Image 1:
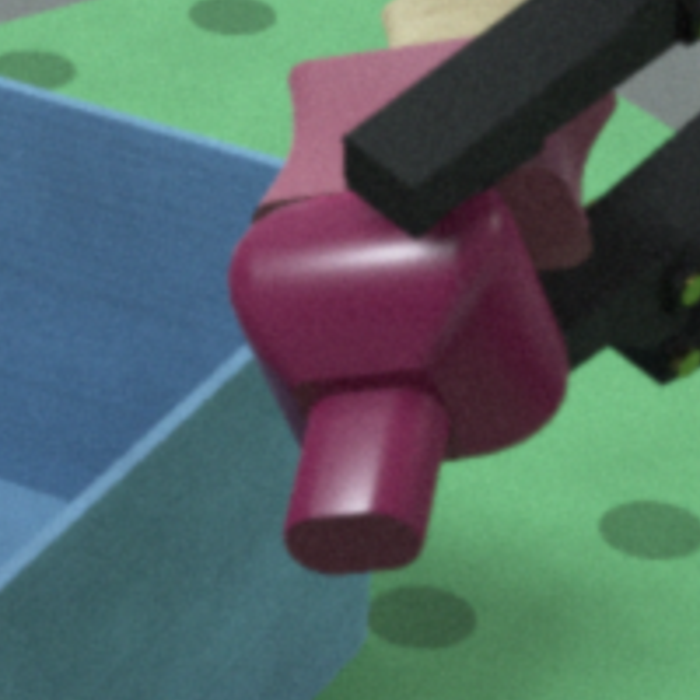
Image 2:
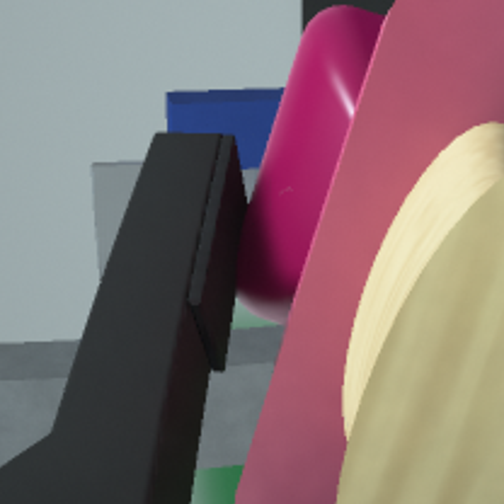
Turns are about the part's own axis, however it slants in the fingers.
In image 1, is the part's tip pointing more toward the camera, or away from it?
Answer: toward
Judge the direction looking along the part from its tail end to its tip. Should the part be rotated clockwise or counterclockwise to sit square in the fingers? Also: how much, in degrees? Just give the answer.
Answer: counterclockwise, 18°
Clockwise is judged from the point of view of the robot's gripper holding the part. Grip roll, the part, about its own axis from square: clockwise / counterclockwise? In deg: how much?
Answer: clockwise, 18°
